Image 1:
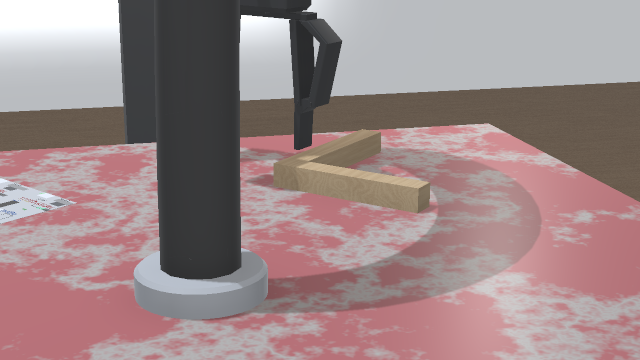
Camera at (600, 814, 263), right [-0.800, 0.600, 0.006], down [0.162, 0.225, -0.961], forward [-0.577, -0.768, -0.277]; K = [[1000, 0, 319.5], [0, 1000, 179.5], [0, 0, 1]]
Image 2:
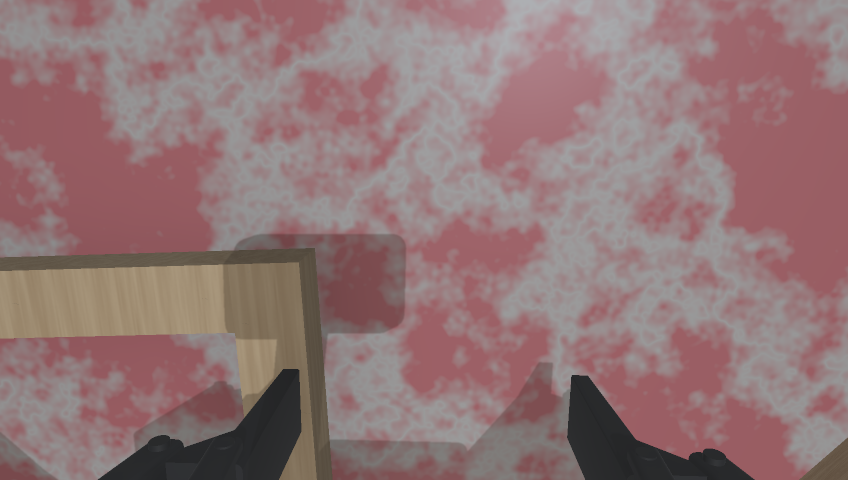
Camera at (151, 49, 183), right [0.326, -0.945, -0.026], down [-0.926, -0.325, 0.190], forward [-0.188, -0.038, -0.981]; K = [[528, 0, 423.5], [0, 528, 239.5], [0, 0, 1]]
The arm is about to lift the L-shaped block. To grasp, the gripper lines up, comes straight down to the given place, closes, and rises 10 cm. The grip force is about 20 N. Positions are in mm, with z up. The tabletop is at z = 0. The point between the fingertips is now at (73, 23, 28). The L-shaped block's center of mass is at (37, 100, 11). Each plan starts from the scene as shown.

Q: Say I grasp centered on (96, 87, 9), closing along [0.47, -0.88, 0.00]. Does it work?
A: No.

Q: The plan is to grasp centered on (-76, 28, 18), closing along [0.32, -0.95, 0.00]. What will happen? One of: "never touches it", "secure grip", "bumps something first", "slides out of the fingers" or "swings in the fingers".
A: never touches it

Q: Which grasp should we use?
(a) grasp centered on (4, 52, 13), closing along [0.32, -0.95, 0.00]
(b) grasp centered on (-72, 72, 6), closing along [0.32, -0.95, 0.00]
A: (a)

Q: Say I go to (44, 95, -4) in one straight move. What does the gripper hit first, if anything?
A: The L-shaped block

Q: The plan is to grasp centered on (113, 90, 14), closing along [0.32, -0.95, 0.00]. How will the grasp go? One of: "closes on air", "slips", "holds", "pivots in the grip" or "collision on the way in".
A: closes on air

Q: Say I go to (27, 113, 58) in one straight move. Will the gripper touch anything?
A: No.

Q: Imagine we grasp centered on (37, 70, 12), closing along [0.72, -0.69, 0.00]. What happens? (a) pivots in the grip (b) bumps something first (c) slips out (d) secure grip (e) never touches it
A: d

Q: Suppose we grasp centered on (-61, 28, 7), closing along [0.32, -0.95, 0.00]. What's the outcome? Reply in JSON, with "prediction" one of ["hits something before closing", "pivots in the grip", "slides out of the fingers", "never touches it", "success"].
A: {"prediction": "success"}

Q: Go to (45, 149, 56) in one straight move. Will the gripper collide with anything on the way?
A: No

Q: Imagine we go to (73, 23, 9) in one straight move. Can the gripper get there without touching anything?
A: No
